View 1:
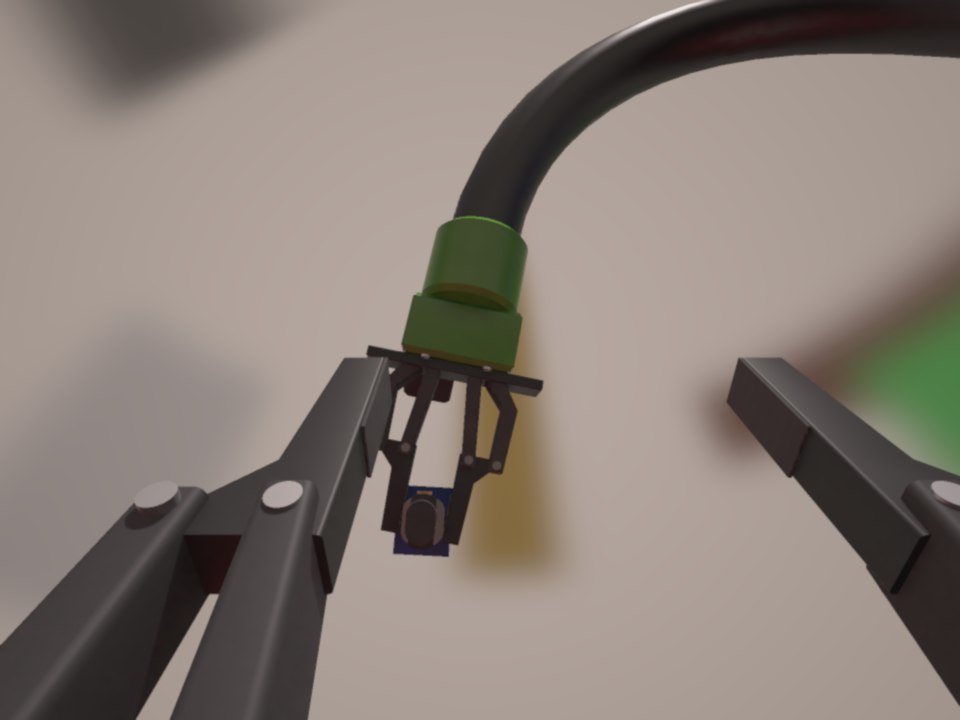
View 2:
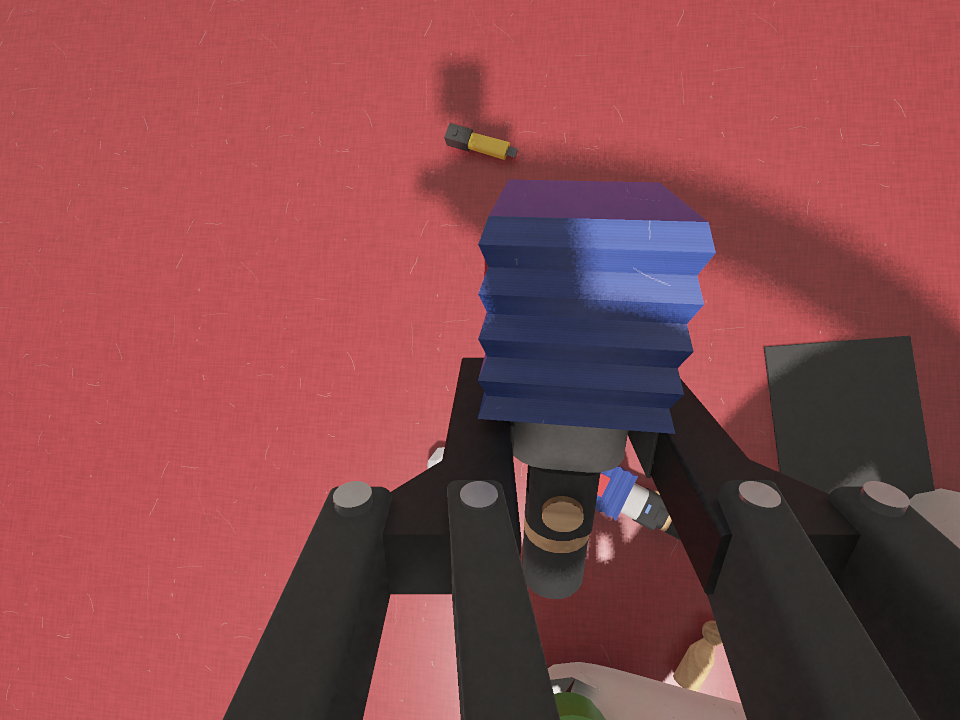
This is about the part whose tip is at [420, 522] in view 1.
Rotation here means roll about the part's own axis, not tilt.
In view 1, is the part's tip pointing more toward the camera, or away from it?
toward
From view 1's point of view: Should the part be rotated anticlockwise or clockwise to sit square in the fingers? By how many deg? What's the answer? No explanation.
clockwise, 8 degrees
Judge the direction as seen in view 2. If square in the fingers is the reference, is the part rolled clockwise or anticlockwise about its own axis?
clockwise
